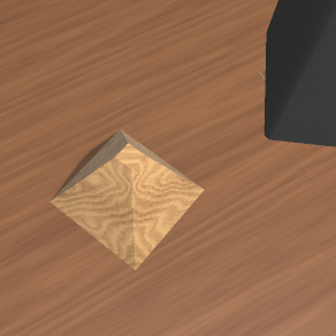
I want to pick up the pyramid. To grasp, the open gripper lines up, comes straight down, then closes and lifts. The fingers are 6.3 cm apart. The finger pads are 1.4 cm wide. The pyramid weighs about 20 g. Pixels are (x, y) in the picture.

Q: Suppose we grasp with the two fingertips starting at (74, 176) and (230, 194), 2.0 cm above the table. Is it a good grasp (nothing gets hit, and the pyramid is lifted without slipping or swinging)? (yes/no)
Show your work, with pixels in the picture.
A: Way in: clear.
The fingers overlap it by 1.7 cm from their tips.
They meet a corner or a slope.
That's too steep for friction to hold.
Answer: no
